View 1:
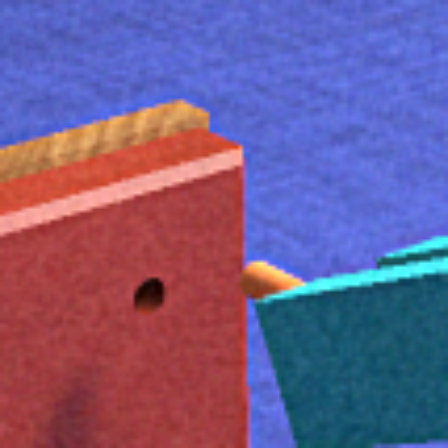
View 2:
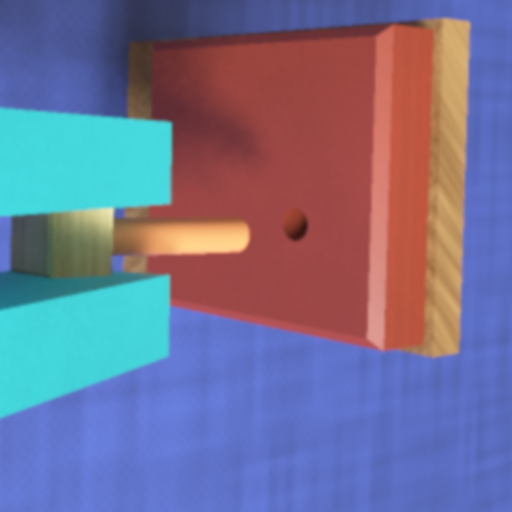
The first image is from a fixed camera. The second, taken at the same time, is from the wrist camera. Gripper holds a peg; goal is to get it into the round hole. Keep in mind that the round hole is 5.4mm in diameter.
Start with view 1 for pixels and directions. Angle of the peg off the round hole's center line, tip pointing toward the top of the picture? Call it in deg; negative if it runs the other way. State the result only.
0
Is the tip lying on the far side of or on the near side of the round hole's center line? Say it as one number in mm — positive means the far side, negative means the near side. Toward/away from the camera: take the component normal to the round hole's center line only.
-6.4
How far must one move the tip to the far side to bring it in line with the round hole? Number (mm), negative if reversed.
6.4
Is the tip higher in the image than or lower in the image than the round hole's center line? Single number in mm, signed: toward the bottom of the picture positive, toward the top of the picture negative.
-8.3
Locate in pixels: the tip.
[254, 279]
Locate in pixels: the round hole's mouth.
[149, 296]
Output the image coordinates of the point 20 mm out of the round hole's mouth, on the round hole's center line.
[239, 343]
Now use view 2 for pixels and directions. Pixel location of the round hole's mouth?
[295, 224]
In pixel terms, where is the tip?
[236, 234]
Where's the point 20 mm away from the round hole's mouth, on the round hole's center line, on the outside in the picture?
[204, 228]
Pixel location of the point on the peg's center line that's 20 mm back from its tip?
[128, 236]
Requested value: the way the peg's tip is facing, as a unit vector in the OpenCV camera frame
[0.78, 0.03, 0.62]
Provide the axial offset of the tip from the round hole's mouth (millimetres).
23.9
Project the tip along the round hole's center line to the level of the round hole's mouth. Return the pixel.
[346, 228]
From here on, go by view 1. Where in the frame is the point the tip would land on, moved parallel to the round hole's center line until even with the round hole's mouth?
[145, 225]
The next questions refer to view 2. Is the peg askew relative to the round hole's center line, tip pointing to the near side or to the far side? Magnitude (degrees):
1° to the far side
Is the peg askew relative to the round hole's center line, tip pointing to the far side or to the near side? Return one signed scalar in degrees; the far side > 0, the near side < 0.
1
